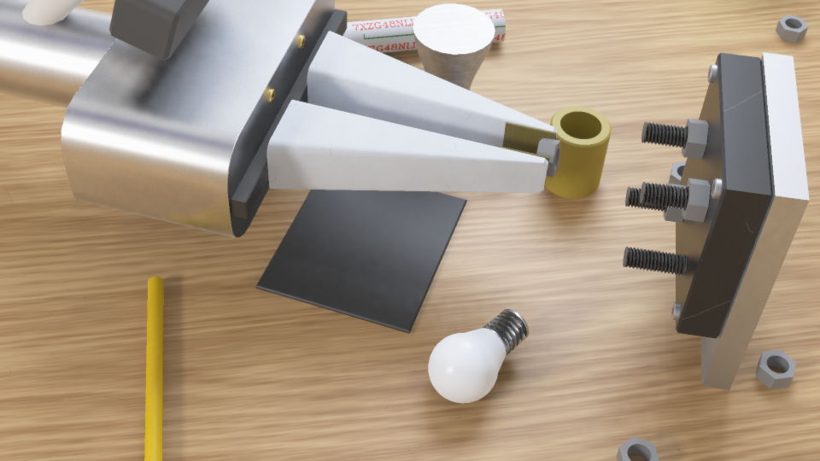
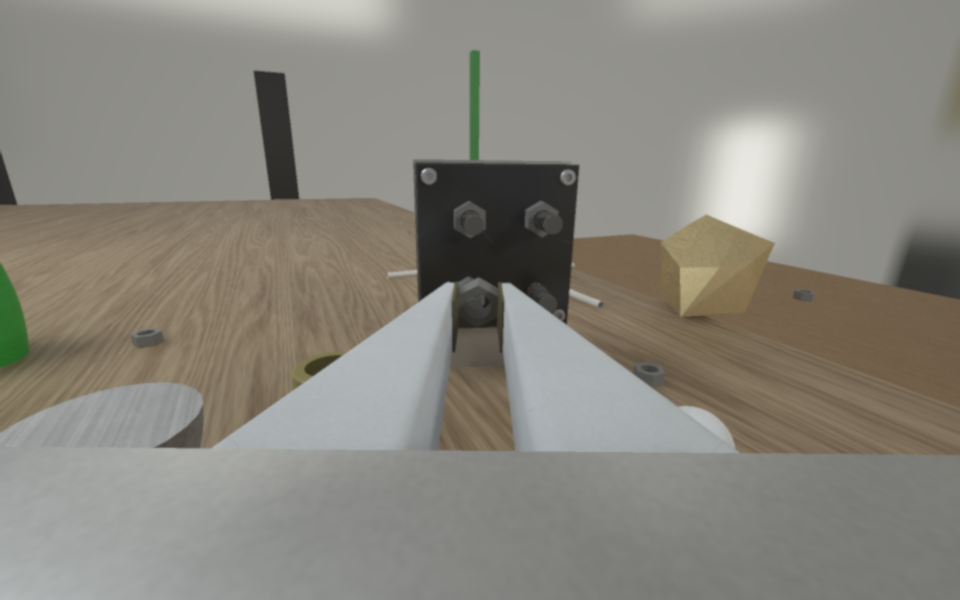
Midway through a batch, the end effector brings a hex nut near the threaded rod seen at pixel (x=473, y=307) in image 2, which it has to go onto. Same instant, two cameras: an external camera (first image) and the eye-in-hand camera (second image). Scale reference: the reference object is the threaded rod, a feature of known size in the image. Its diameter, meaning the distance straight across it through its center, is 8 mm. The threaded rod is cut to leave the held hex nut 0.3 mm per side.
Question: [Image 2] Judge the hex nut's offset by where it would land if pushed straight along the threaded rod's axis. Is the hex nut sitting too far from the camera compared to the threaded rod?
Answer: No
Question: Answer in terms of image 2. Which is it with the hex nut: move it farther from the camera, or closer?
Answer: Move it farther from the camera, 12.9 mm.
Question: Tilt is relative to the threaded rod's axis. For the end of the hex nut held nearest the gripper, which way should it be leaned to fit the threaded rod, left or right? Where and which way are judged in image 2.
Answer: right
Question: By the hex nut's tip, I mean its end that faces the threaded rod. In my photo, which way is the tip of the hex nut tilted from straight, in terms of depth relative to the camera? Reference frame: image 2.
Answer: Toward the camera
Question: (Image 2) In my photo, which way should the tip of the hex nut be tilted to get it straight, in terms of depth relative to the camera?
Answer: Away from the camera
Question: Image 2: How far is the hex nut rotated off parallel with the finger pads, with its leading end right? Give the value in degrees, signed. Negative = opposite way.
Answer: 2
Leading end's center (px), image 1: [556, 158]
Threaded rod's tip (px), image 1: [626, 196]
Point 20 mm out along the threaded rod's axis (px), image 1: [574, 189]
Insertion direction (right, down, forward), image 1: [0.99, 0.14, -0.07]
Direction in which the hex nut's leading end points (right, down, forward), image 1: [0.95, 0.16, -0.27]
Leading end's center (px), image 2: [478, 297]
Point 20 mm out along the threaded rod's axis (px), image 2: [479, 325]
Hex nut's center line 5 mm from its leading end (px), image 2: [477, 304]
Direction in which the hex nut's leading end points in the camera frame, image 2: [0.04, -0.42, 0.91]
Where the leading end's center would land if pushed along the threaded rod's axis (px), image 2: [470, 276]
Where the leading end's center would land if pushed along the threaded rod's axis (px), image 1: [633, 169]
